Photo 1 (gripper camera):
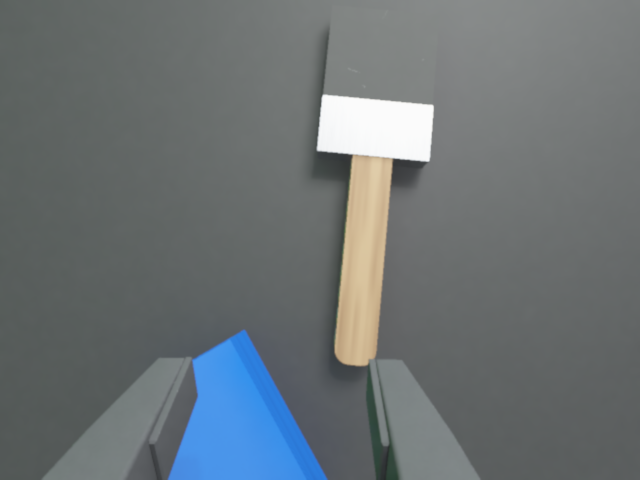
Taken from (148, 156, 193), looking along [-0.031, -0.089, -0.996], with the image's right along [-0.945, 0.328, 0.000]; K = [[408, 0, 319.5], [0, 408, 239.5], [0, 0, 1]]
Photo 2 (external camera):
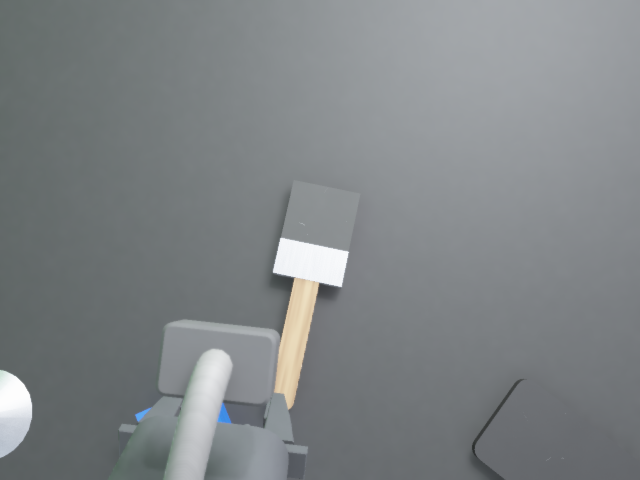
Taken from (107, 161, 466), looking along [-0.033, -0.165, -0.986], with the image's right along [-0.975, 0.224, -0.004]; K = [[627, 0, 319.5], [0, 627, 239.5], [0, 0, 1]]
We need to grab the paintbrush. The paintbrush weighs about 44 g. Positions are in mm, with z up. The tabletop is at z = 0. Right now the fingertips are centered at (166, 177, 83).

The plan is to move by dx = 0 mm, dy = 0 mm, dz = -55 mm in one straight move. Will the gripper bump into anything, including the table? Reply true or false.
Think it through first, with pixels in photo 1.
Path of the gripper's tip: (281, 377) to (294, 344)
Height above the table: 83 mm to 28 mm
After 50 mm, a finger hits the plastic block at (233, 358).
Answer: true

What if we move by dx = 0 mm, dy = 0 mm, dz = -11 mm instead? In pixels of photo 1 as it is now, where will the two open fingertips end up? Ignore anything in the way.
(207, 367) and (362, 368)

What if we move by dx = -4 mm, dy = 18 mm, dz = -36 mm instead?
(254, 397) and (384, 398)

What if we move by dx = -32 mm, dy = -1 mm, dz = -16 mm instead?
(311, 325) and (459, 326)

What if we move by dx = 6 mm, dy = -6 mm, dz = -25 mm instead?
(195, 346) and (333, 347)

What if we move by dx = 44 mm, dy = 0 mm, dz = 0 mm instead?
(35, 433) and (208, 434)
